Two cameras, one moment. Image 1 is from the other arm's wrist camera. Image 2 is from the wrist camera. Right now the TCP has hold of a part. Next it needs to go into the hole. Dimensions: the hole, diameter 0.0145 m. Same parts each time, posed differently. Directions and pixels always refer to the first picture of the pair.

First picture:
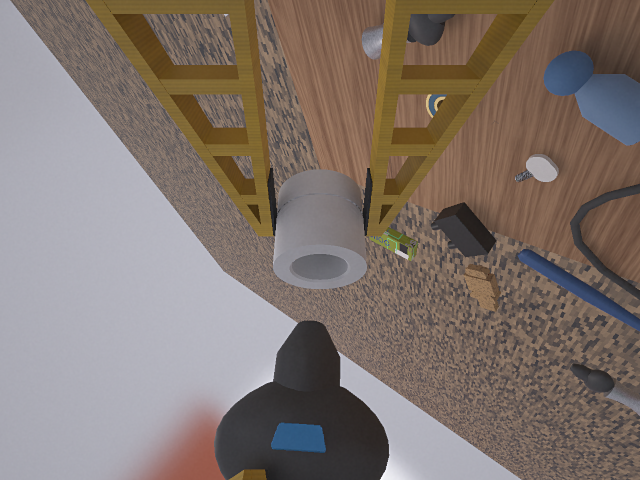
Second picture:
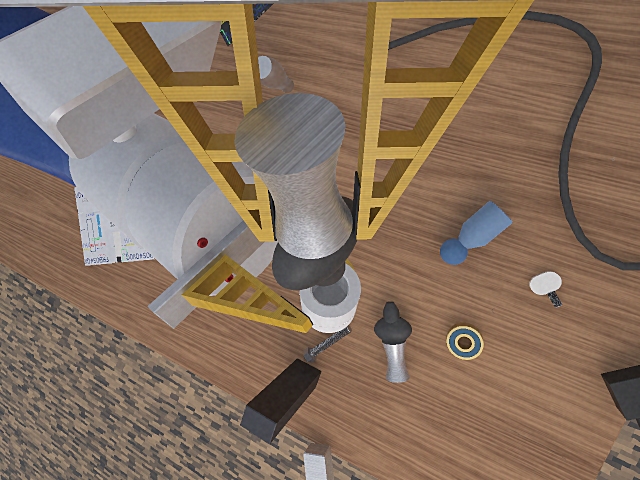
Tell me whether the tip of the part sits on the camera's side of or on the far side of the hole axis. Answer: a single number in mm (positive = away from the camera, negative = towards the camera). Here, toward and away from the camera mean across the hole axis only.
-0.3
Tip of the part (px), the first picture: (311, 326)
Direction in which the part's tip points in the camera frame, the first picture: [0.06, -0.78, 0.63]
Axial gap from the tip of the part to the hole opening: 15.4 mm

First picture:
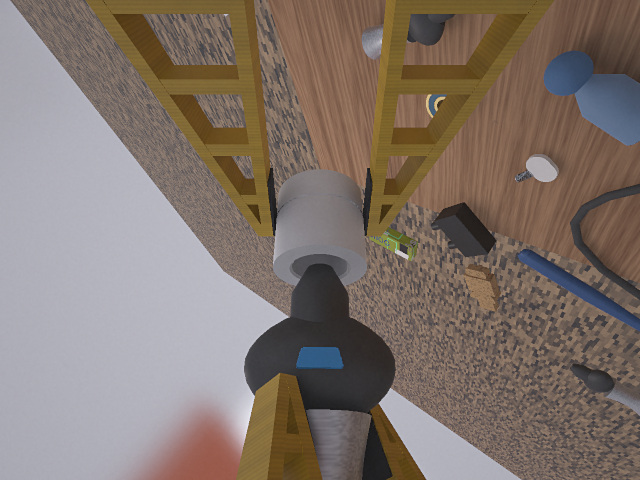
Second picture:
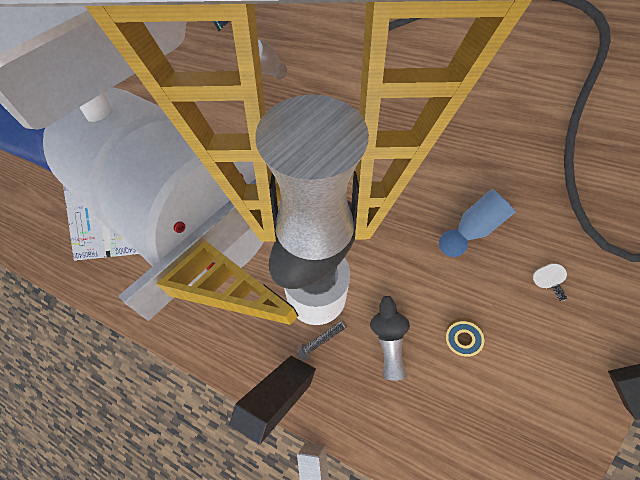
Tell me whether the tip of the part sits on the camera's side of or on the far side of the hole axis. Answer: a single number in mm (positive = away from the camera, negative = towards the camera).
0.0
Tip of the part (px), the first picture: (320, 269)
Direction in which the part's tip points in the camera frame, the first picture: [0.00, -0.84, 0.54]
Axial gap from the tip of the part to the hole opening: 0.2 mm
